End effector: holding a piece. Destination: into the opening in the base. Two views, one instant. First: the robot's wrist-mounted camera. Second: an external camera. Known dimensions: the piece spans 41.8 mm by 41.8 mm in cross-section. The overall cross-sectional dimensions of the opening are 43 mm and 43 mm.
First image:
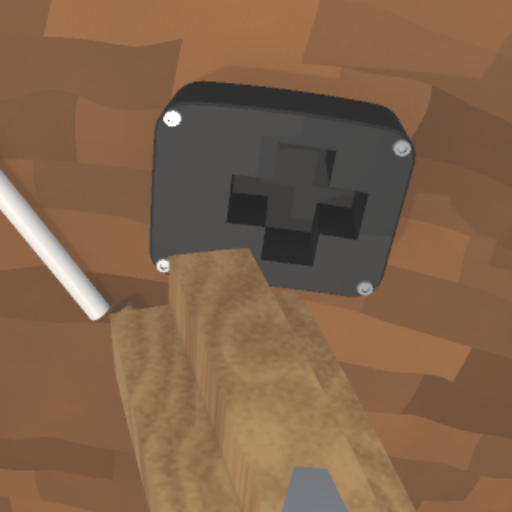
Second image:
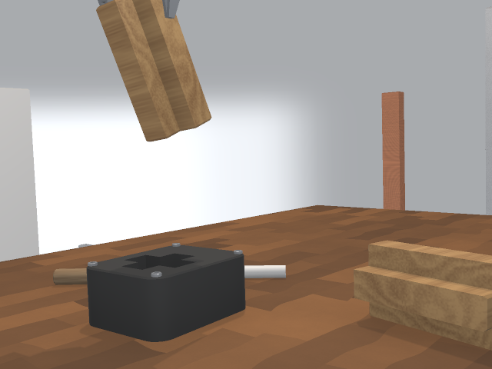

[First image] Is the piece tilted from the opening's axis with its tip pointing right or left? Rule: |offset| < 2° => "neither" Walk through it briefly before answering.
Tip at (203, 325)
50 mm back along its center line: (270, 496)
If it were straight, that would be at (176, 482)
The difference has a component of 93.6 px right
At about 5.68 px/mm, that's 93.6 / 5.68 = 16.5 mm
Its tail end leans asin(16.5 / 50) = 19° that way, so its tip points left
So: Left

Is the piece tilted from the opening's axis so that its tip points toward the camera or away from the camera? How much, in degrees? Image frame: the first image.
Toward, 7°

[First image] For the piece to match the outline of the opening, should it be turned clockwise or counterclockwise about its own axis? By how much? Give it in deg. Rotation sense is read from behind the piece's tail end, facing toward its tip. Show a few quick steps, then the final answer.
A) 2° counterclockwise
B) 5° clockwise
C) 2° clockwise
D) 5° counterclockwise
Across its tip, its midline runs from (116, 338) to (286, 315)
Matched to the opening, that would run from (116, 336) to (286, 317)
So it's rolled about 2° counterclockwise
So: C
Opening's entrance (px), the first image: (296, 206)
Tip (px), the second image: (178, 129)
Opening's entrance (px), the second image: (159, 261)
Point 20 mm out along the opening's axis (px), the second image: (157, 227)
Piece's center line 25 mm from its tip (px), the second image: (164, 90)
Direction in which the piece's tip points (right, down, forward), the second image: [0.31, 0.91, 0.27]
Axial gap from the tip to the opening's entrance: 77.4 mm
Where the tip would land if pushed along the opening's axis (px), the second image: (183, 254)
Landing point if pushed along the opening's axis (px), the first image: (228, 201)

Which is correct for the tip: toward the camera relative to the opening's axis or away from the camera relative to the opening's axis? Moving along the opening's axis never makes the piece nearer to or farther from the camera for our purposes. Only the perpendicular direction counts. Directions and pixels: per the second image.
Away

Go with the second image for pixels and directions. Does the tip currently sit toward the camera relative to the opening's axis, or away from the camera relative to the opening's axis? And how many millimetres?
Away, 15.6 mm

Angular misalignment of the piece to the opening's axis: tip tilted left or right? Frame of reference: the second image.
Right

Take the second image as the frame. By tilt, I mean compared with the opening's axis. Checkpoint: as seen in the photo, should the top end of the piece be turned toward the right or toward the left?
right
